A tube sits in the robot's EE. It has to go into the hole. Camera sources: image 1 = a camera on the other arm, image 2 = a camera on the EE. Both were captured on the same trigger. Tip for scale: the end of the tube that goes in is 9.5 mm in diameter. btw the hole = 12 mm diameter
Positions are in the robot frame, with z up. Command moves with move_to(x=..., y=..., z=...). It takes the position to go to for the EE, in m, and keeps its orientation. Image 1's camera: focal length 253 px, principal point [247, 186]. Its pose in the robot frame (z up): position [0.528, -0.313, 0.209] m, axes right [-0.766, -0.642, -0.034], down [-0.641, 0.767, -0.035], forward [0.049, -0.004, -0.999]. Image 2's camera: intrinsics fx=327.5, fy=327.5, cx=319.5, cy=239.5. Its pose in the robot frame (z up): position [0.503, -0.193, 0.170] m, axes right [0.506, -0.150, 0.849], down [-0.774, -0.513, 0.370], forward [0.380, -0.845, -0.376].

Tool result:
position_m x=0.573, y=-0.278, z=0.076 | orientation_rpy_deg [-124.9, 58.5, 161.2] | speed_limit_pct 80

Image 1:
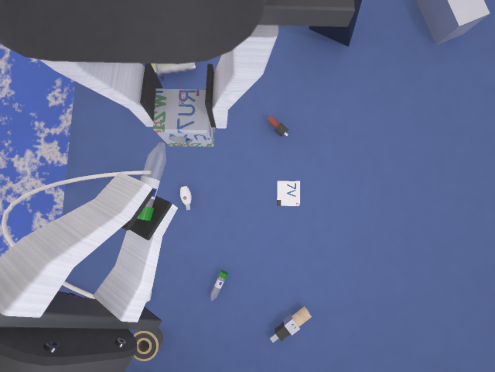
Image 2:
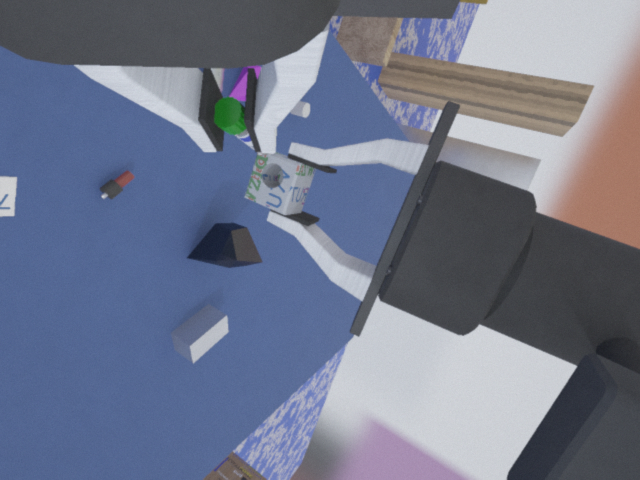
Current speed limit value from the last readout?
80%
